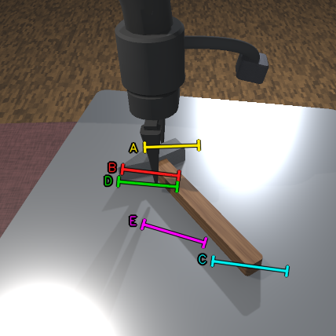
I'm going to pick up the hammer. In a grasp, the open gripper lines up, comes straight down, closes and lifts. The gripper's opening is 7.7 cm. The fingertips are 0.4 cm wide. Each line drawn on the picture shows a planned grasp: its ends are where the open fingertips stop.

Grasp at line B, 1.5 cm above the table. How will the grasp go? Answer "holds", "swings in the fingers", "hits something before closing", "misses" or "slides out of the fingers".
hits something before closing
